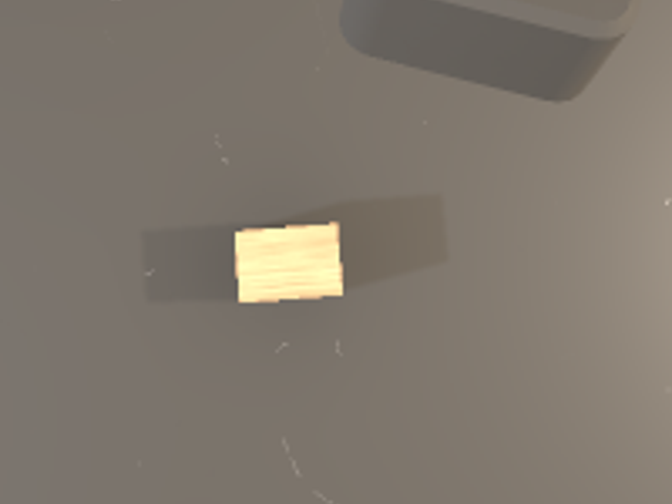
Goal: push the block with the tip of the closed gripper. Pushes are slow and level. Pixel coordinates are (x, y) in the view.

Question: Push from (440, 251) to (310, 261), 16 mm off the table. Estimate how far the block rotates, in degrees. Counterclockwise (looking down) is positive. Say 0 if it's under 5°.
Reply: 0

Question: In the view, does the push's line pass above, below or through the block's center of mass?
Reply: Through it

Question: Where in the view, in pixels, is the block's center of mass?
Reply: (287, 262)

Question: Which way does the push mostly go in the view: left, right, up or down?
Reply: left
